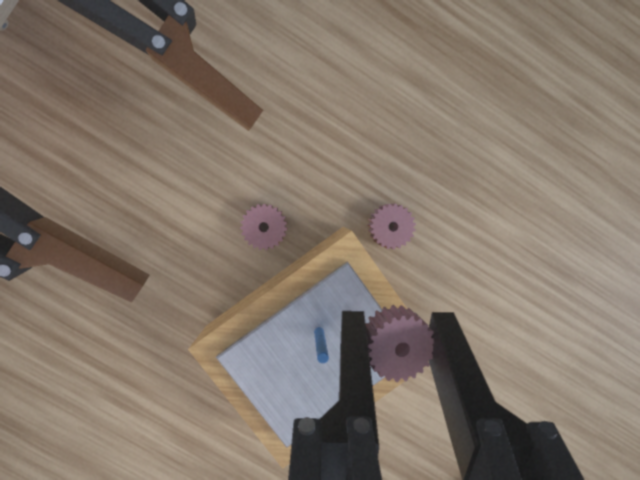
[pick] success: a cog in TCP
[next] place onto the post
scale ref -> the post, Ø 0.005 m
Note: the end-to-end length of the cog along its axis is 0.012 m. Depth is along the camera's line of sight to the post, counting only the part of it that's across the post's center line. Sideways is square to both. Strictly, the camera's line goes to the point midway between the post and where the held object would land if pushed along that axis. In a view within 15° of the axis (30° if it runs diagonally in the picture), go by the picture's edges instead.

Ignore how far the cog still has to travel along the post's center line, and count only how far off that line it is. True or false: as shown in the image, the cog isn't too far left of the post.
True
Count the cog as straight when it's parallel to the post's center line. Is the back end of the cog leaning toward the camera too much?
No
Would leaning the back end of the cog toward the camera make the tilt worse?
No
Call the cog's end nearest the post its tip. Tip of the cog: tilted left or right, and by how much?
Left by 3°
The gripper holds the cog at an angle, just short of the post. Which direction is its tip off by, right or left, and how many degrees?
Left, 3 degrees
